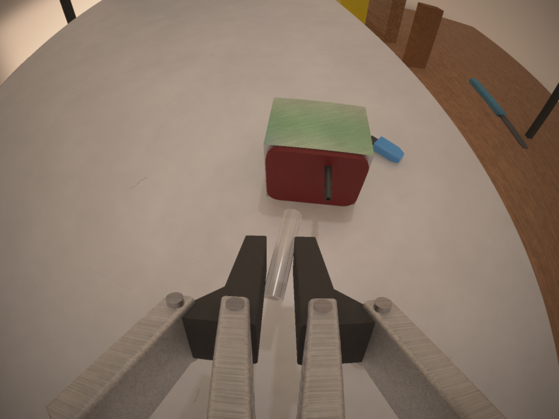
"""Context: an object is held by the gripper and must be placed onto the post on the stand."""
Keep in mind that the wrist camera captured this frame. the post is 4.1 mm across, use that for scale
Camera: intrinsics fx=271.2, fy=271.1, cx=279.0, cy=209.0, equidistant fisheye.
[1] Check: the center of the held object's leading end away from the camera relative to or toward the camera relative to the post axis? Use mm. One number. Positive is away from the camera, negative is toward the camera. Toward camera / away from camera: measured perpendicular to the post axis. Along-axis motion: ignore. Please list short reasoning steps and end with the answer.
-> Leading end at (292, 213), post at (328, 198)
Gap along the axis ≈ 18.7 mm
Pushed straight on, it lands at (296, 177)
Its miss has a component of 19.5 px toward the camera
Scale that way ≈ 1.31 px/mm
Offset = 19.5 / 1.31 = 14.9 mm
So: -14.9
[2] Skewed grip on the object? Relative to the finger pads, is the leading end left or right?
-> right
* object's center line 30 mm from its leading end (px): (276, 284)
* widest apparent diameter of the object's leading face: 19 px
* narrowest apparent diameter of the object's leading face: 10 px
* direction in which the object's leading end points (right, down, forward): [0.22, -0.82, 0.53]
